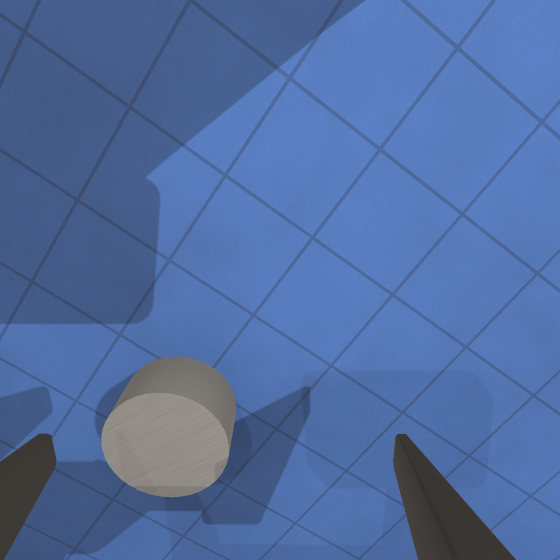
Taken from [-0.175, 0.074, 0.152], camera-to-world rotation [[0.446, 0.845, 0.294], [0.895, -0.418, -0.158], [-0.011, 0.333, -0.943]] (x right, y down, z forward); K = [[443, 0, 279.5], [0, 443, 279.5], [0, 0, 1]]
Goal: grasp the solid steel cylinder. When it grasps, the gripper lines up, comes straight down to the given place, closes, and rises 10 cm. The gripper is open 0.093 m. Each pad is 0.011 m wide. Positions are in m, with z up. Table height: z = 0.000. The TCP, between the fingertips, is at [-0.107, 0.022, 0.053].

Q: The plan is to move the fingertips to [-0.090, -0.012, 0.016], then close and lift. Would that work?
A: Yes

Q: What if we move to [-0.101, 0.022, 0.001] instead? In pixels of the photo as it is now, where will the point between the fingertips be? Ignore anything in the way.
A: [248, 366]

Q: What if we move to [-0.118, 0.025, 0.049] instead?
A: [214, 404]

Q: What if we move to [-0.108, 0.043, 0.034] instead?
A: [289, 378]
